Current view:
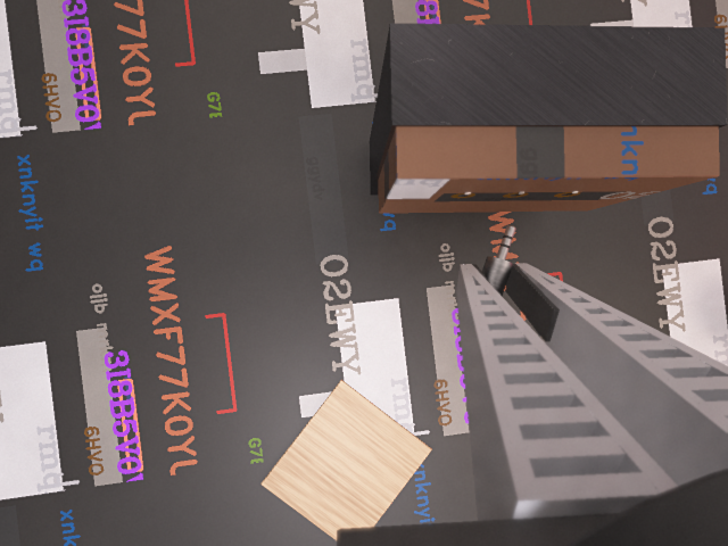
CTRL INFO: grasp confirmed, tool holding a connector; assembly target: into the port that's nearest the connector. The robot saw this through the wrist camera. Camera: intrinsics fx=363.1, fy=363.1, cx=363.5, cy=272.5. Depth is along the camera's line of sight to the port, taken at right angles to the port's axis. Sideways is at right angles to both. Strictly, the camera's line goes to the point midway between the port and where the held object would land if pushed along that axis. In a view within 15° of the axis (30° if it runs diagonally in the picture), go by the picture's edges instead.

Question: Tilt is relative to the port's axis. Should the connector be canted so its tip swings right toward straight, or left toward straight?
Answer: Left
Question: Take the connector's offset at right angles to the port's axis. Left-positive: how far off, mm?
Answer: 2 mm
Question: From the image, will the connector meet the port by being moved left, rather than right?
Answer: No
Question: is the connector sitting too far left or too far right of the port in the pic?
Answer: too far left
